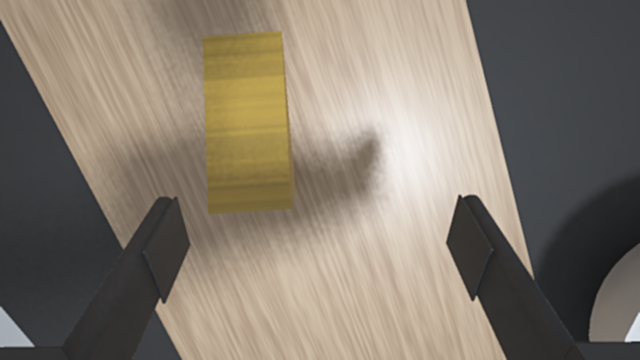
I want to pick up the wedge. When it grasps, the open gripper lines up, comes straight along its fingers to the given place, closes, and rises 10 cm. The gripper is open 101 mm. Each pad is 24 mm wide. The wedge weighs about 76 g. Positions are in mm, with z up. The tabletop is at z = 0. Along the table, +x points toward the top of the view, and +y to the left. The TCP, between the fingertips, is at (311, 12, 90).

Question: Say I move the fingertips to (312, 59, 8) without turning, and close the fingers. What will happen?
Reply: It's held firmly, and lifts cleanly.

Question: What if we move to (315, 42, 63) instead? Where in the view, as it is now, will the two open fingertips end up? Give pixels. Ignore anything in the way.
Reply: (137, 193) and (363, 192)

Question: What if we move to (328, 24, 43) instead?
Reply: (192, 156) and (396, 154)

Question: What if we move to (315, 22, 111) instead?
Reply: (126, 232) and (447, 230)
